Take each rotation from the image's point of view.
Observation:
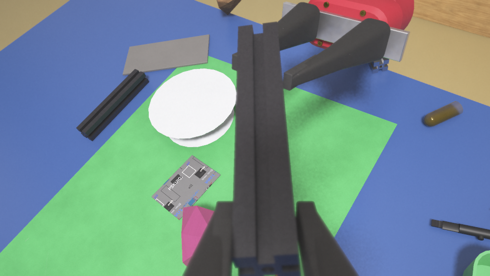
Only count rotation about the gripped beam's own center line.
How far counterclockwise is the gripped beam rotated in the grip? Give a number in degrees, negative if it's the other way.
8
